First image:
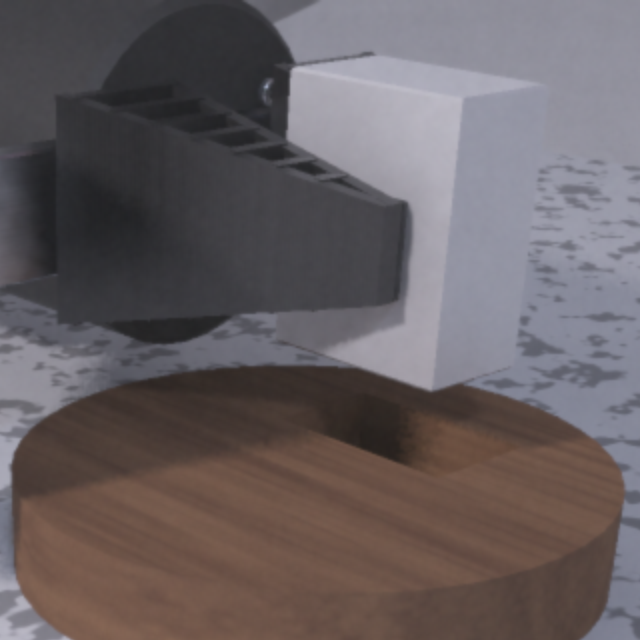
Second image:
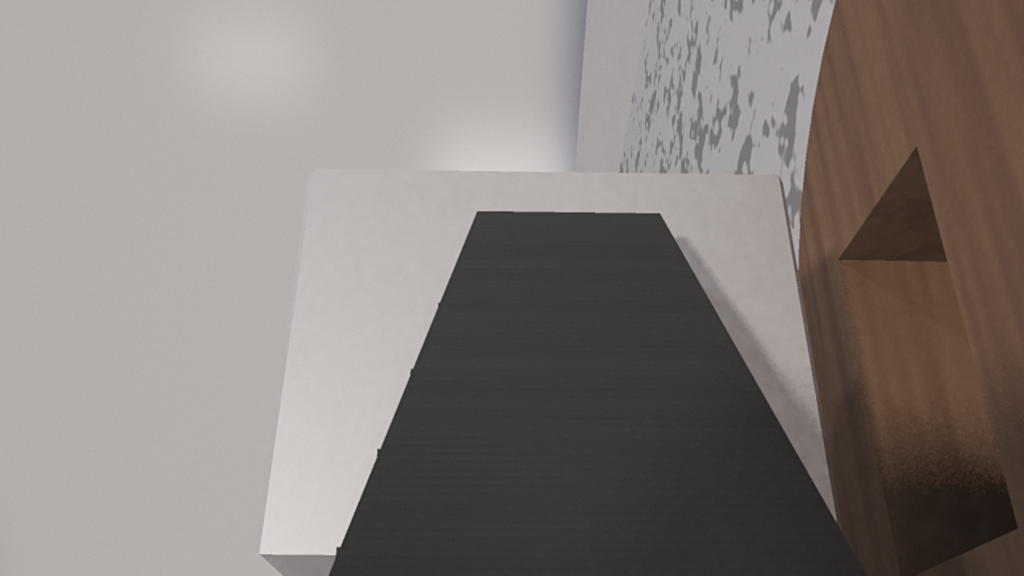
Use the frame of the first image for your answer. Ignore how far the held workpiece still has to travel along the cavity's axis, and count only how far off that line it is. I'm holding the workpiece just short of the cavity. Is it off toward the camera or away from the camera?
It's off away from the camera.
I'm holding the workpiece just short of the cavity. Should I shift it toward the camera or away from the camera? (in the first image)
I should shift it toward the camera.
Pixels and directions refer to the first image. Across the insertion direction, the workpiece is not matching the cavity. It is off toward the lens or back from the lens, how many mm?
Back from the lens, 1.9 mm.
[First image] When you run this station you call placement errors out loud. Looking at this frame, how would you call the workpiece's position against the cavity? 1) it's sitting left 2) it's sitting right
1
